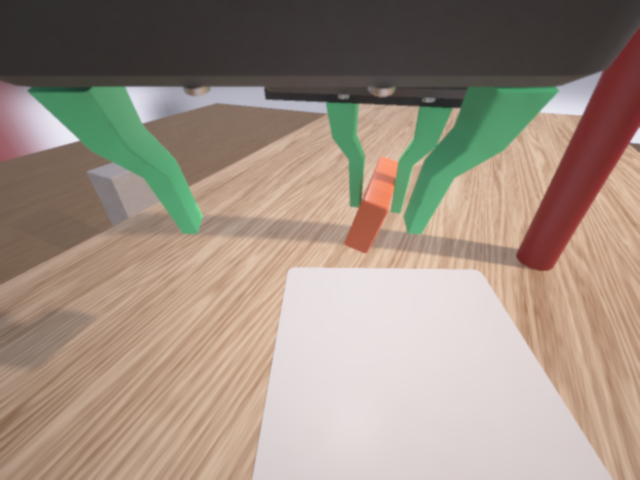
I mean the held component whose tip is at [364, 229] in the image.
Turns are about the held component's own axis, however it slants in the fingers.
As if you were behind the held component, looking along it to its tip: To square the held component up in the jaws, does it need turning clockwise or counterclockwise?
Clockwise
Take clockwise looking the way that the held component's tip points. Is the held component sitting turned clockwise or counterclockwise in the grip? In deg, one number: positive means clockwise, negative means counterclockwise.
-16
